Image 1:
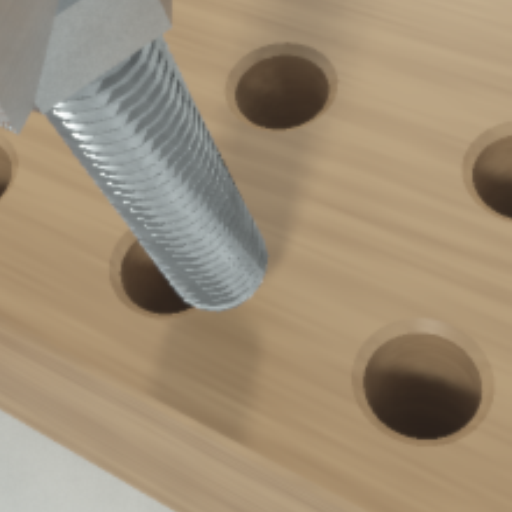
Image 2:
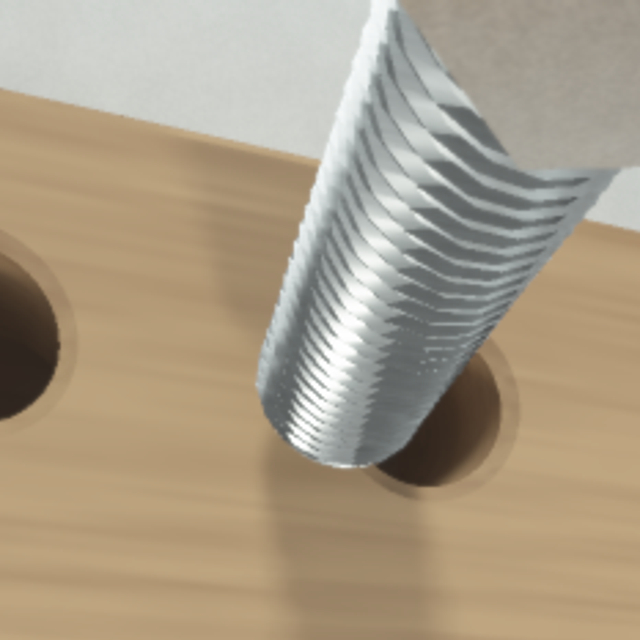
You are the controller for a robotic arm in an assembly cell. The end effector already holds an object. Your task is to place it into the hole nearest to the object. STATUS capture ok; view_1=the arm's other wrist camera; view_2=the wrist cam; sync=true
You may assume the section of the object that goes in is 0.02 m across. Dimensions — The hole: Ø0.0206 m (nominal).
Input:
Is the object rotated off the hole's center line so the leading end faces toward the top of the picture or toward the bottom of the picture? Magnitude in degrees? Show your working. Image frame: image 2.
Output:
Leading end at (339,389)
50 mm back along its center line: (432,216)
If it were straight, that would be at (434,313)
The difference has a component of 98.7 px toward the top of the picture
At about 12.15 px/mm, that's 98.7 / 12.15 = 8.1 mm
Its back end leans asin(8.1 / 50) = 9° that way, so its leading end points toward the bottom of the picture
Final answer: 9° down
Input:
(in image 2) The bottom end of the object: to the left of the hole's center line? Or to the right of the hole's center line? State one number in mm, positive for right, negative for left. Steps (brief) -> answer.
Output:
Leading end at (339,389), hole at (428,404)
Gap along the axis ≈ 8.2 mm
Pushed straight in, it lands at (328,398)
Its miss has a component of 99.9 px left
Scale that way ≈ 7.88 px/mm
Offset = 99.9 / 7.88 = 12.7 mm
Final answer: -12.7
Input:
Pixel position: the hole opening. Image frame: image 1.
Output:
(167,264)
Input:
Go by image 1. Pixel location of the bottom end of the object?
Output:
(218,263)
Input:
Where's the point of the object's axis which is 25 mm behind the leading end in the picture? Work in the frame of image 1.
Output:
(188,214)
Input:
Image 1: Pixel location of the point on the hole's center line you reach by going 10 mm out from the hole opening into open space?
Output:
(158,239)
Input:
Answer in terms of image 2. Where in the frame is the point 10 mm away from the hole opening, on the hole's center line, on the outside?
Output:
(446,394)
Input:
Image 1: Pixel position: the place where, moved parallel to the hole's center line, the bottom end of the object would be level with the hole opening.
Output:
(224,283)
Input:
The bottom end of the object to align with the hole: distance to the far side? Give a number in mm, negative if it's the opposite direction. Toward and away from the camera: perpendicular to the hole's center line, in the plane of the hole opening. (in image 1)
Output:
8.3
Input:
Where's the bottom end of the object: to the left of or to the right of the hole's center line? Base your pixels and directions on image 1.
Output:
Right
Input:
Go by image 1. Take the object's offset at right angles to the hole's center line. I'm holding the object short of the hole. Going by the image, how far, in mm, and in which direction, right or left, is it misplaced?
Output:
9.6 mm, right
